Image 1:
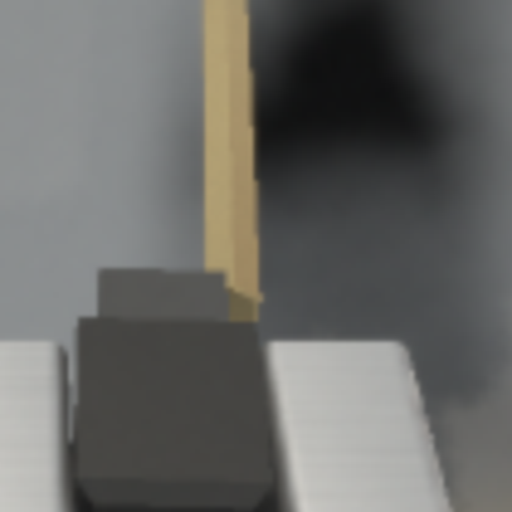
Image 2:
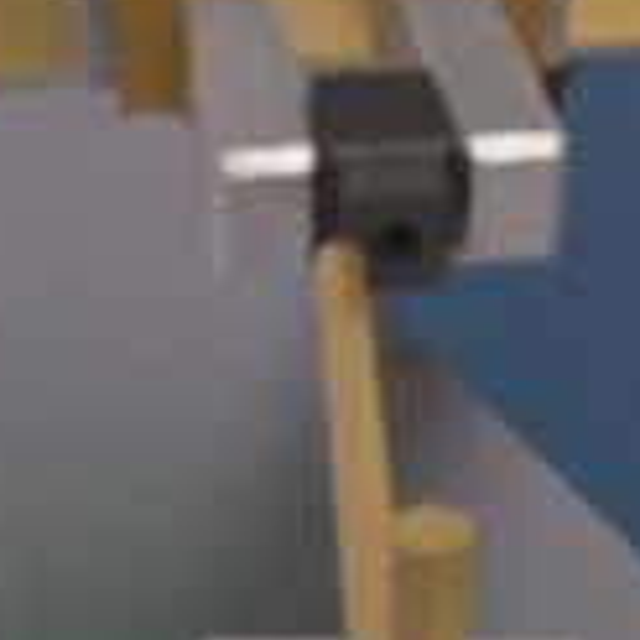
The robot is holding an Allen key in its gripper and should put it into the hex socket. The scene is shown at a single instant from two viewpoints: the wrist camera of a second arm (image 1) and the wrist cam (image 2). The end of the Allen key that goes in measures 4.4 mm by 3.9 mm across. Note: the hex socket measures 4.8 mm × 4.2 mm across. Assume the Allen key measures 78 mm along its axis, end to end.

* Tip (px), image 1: x=232, y=311
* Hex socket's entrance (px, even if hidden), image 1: x=158, y=322
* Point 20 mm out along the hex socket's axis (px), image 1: x=152, y=166
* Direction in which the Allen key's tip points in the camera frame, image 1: [-0.08, 0.63, -0.77]
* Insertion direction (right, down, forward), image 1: [-0.04, 0.62, -0.78]
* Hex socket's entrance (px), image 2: x=396, y=244
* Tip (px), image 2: x=337, y=261
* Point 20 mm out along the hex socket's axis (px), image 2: x=424, y=364
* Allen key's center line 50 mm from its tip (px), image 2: x=374, y=615
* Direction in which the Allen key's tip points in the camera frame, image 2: [-0.02, -0.61, 0.79]
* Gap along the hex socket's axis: 2.0 mm
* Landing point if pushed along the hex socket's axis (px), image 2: x=335, y=250
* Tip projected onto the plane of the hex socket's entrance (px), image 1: x=234, y=328

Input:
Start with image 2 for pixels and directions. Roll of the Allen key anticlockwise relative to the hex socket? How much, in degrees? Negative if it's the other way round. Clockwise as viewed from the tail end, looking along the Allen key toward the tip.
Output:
-2

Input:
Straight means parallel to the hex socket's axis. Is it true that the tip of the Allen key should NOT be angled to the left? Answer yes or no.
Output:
no

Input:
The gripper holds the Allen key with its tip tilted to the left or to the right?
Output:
The tip is tilted to the right.

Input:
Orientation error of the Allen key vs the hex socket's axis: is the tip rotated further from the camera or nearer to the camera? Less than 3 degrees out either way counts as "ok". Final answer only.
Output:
ok

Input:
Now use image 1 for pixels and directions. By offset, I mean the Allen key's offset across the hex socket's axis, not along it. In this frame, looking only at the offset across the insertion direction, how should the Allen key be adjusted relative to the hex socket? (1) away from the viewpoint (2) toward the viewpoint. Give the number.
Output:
2
